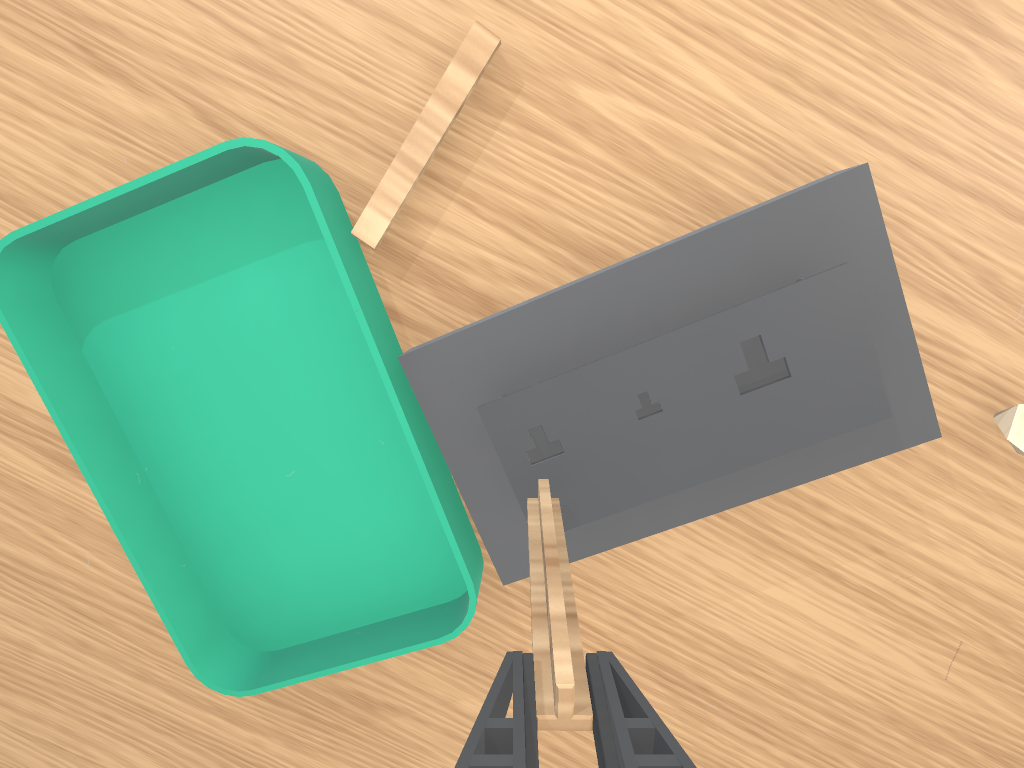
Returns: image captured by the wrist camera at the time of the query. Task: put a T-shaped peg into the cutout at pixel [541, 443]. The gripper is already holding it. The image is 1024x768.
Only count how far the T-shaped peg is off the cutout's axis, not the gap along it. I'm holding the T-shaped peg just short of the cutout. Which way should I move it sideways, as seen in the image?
Left.
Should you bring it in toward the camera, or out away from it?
In toward the camera
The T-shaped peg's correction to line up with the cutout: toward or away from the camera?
Toward
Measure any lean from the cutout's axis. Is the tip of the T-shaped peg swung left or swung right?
It's swung left.
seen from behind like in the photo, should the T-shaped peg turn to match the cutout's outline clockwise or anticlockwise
anticlockwise
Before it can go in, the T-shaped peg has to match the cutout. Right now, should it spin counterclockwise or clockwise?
counterclockwise
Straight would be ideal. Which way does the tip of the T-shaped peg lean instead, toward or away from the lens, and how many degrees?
Toward the lens, 3°
